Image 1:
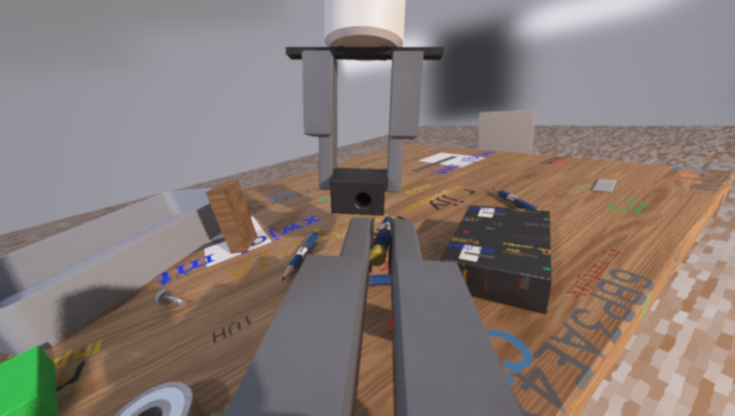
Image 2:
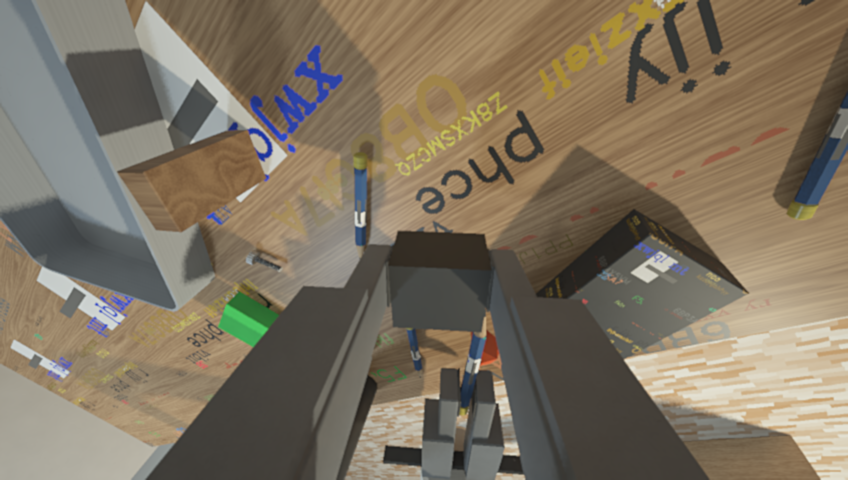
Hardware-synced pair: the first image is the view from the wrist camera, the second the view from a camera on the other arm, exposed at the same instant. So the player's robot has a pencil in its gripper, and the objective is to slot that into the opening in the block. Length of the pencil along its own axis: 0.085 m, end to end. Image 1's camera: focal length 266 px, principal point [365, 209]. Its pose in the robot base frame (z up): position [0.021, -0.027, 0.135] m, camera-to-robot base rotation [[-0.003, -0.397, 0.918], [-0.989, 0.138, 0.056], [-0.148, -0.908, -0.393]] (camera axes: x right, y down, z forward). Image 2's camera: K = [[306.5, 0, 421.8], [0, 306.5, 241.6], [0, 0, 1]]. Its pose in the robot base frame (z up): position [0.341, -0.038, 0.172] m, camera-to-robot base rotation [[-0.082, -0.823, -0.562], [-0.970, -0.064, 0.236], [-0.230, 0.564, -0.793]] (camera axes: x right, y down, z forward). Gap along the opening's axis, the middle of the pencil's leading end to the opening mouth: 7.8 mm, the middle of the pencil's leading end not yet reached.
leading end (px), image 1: [391, 215]
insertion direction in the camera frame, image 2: [0.00, -0.83, -0.55]
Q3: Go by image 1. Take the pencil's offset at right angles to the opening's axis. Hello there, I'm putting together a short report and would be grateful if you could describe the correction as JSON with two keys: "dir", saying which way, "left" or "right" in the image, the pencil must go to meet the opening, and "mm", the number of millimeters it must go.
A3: {"dir": "left", "mm": 23.2}
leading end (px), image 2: [485, 309]
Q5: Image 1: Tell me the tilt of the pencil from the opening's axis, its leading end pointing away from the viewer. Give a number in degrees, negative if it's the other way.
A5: 9
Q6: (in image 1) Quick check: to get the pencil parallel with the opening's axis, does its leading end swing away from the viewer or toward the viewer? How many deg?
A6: toward, 9°
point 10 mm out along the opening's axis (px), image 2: [445, 321]
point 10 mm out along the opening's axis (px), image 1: [361, 205]
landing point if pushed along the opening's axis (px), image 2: [487, 299]
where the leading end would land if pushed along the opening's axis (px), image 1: [390, 211]
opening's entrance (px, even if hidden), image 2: [446, 308]
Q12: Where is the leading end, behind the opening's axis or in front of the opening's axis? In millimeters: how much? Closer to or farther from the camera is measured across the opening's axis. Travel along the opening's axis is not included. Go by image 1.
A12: behind, 6.8 mm
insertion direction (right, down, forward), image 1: [0.08, -0.38, 0.92]
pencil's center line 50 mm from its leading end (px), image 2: [470, 373]
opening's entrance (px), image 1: [362, 200]
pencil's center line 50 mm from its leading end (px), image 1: [384, 235]
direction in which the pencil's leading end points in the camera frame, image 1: [0.17, -0.21, 0.96]
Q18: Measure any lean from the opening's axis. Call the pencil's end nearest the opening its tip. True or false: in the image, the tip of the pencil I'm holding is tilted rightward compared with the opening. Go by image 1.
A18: True
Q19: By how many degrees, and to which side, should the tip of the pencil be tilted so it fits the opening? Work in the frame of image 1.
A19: 6° to the left
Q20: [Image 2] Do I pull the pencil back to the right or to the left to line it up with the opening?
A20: left
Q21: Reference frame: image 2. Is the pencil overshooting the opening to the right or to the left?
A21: right
